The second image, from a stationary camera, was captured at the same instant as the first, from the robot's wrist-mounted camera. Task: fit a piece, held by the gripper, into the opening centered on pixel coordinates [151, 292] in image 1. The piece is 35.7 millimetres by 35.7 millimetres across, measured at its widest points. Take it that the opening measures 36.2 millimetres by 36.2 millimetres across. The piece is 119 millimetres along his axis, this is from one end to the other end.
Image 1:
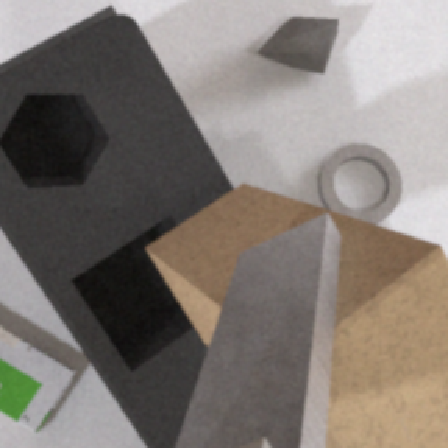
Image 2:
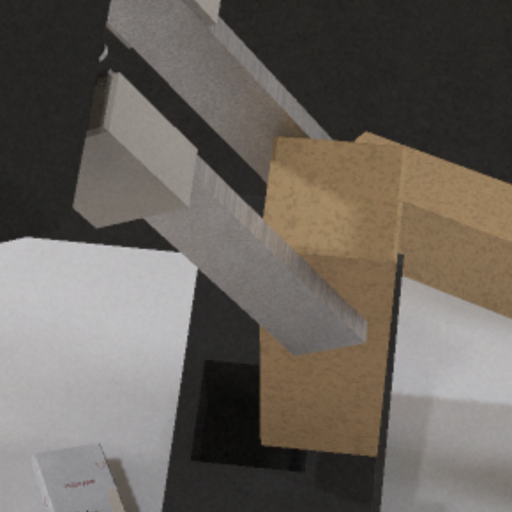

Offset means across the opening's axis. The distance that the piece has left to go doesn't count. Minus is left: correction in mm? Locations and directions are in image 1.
-19 mm

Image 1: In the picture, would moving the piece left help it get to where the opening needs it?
Yes

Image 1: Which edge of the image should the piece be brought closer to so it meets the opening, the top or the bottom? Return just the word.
bottom

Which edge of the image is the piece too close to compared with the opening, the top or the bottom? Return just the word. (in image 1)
top
